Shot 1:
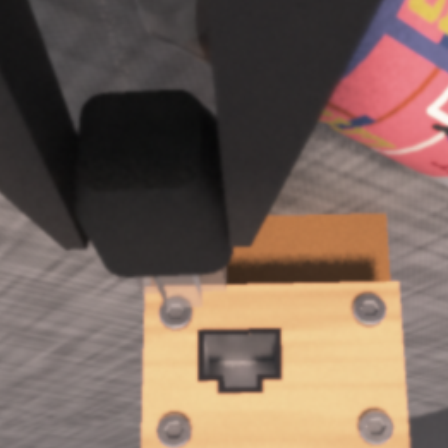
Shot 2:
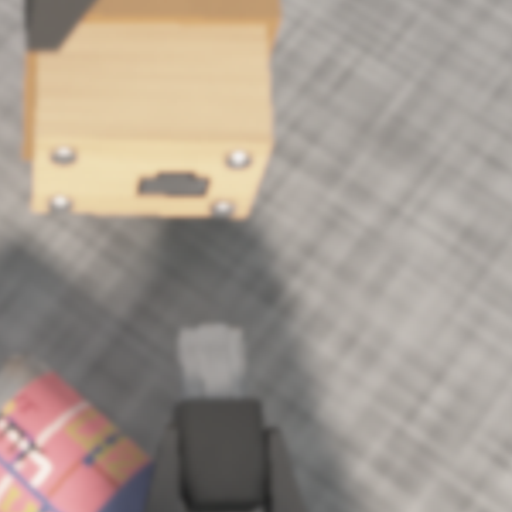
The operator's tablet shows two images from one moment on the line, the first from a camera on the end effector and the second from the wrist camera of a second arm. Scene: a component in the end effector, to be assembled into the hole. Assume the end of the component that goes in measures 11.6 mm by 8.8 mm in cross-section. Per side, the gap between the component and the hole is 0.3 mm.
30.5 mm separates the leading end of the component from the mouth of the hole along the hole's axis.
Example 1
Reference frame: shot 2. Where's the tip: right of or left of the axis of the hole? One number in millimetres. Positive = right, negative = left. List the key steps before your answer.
Tip at (209, 334), hole at (173, 186)
Gap along the axis ≈ 30.5 mm
Pushed straight in, it lands at (204, 192)
Its miss has a component of 31.5 px right
Scale that way ≈ 5.07 px/mm
Offset = 31.5 / 5.07 = 6.2 mm
Answer: +6.2
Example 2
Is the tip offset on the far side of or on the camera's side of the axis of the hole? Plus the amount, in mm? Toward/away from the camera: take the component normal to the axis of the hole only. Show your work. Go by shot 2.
Shot 2: tip at (209, 334), hole at (173, 186)
Shot 1: tip at (185, 270), hole at (239, 354)
Let g be the gap along the axis, d the offset away from shot 2's camera, and s the offset to the right in shot 2
s ≈ 6.2 mm
In shot 2 it looks 28.6 mm out along the axis: 0.89 g + 0.45 d - 0.01 s = 28.6
In shot 1 it looks 12.3 mm out along the axis: 0.32 g + 0.95 d - 0.04 s = 12.3
Solving: g = 30.8 mm, d = 2.8 mm
Answer: 2.8 mm to the far side
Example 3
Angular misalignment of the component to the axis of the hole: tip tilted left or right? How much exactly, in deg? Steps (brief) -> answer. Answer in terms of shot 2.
Tip at (209, 334)
30 mm back along its center line: (221, 486)
If it were straight, that would be at (213, 487)
The difference has a component of 8.2 px right
At about 5.55 px/mm, that's 8.2 / 5.55 = 1.5 mm
Its rear end leans asin(1.5 / 30) = 3° that way, so its tip points left
Answer: 3° left
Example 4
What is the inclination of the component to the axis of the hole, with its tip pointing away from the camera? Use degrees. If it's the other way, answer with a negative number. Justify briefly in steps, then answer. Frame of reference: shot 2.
If it were straight, the component would be seen about 69° from end-on
It's seen about 69° from end-on
Its rear end leans 69 - 69 = 0°
Answer: 0
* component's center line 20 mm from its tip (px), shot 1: (161, 203)
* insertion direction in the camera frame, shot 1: [0.01, 0.29, 0.96]
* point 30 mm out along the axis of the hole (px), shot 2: (175, 326)
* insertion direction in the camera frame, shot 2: [0.05, -0.91, 0.40]
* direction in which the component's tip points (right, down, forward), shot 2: [0.00, -0.91, 0.41]
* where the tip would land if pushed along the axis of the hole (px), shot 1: (201, 342)
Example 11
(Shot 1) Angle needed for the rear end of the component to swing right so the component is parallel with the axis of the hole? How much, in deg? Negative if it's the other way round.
+3
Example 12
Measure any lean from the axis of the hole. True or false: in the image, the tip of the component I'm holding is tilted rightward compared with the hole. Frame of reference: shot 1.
True
